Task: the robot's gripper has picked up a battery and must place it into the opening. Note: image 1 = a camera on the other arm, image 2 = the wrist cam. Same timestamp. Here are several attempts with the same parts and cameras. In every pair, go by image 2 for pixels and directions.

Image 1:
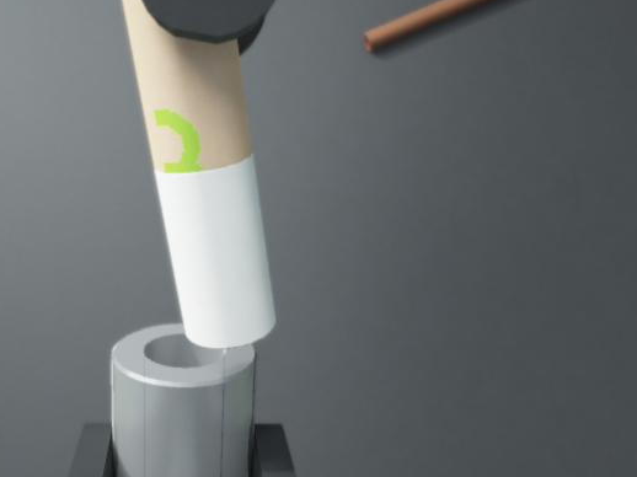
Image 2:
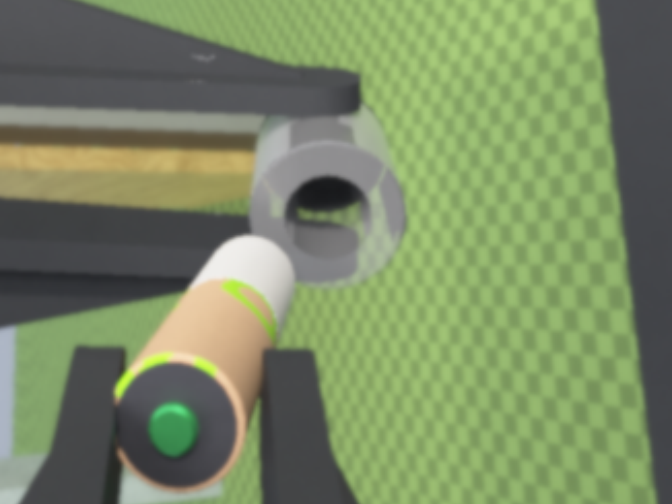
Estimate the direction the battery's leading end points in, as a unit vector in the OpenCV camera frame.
[0.15, 0.02, 0.99]

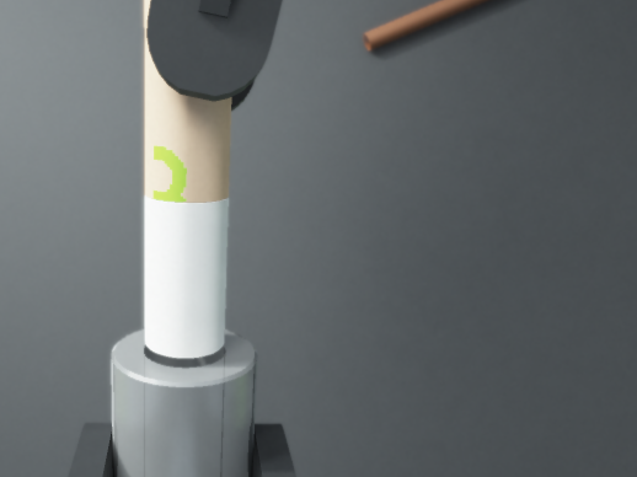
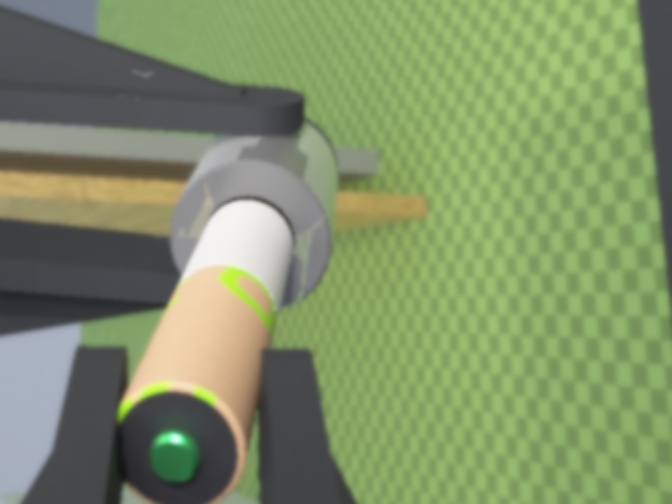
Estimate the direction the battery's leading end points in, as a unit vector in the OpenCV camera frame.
[0.14, -0.13, 0.98]

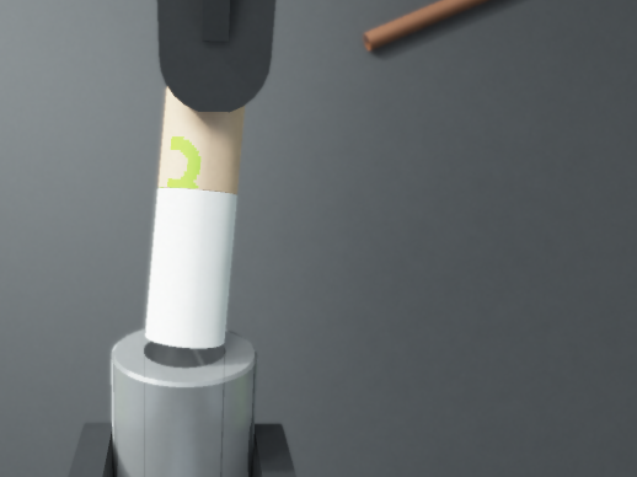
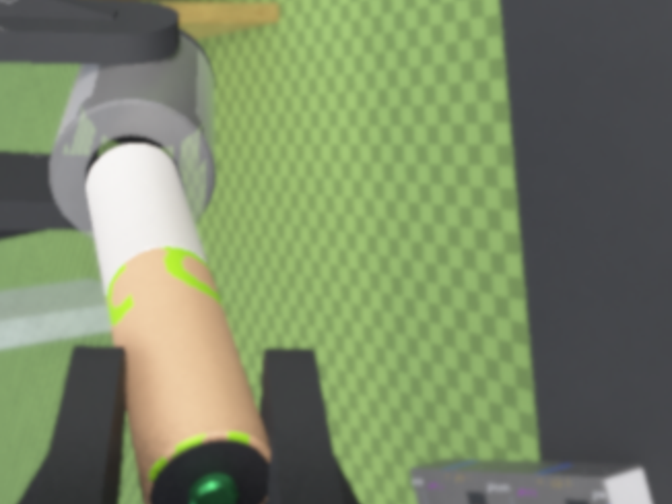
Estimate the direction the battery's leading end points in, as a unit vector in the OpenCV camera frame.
[-0.22, -0.37, 0.90]

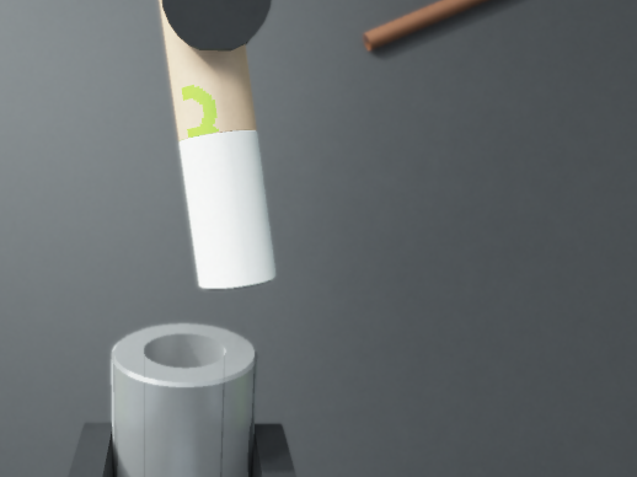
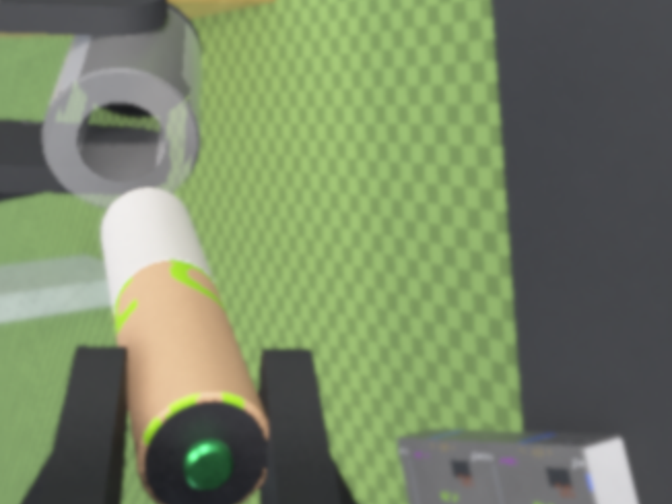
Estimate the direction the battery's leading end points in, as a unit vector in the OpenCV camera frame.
[-0.18, -0.18, 0.97]

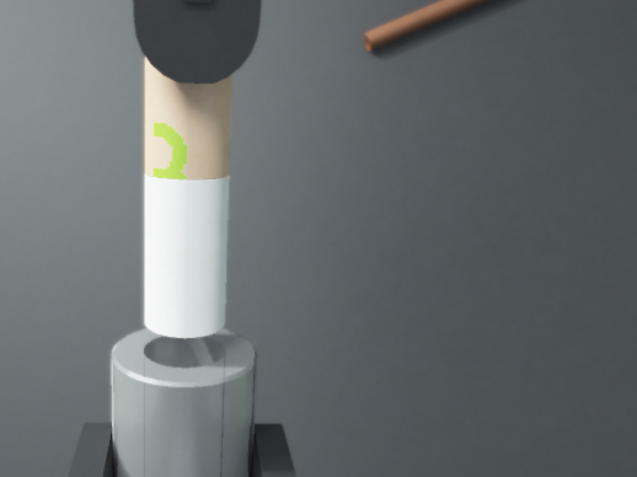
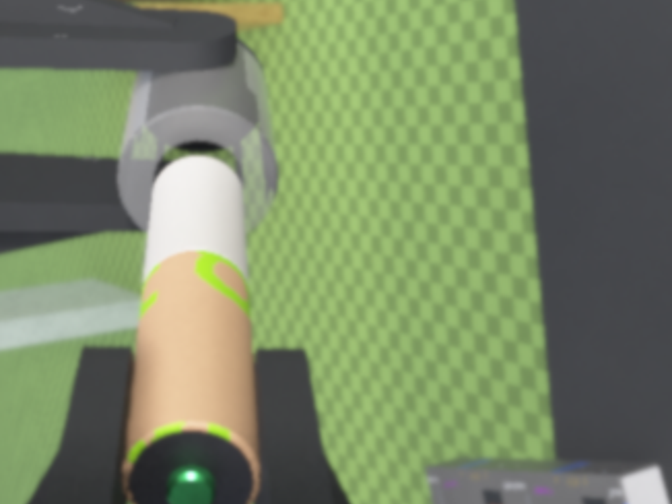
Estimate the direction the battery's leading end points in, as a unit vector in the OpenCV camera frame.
[-0.02, -0.32, 0.95]

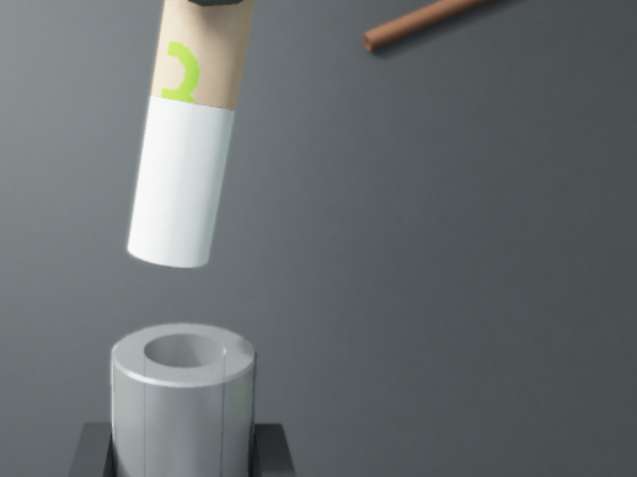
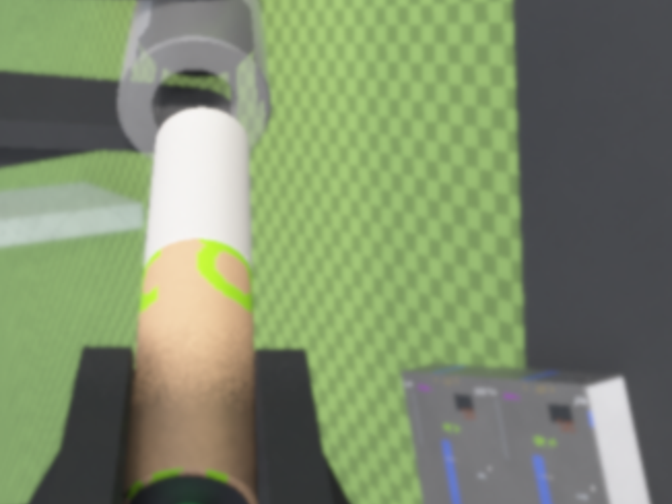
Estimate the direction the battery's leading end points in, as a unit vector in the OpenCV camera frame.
[0.00, -0.53, 0.85]
